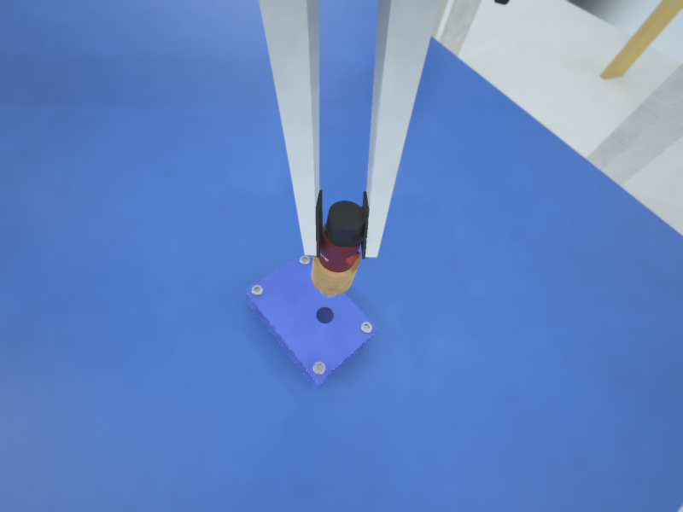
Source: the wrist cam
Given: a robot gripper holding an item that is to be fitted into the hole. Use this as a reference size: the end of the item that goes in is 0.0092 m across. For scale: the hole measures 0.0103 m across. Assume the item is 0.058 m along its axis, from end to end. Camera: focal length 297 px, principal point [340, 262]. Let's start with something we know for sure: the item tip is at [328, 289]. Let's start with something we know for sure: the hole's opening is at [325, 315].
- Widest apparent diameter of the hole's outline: 18 px
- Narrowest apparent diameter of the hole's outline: 16 px
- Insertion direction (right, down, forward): [-0.14, 0.53, 0.84]
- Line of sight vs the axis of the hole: 22.7 degrees
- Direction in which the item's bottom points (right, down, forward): [-0.14, 0.52, 0.84]
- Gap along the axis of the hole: 27.8 mm
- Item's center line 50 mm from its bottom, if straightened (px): [343, 228]
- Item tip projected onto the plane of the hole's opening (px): [323, 311]
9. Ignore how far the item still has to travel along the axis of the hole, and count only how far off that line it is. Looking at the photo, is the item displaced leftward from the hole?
Yes
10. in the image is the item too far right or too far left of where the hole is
too far left
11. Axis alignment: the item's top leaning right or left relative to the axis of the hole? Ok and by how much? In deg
0.0 degrees
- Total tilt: 0.5 degrees
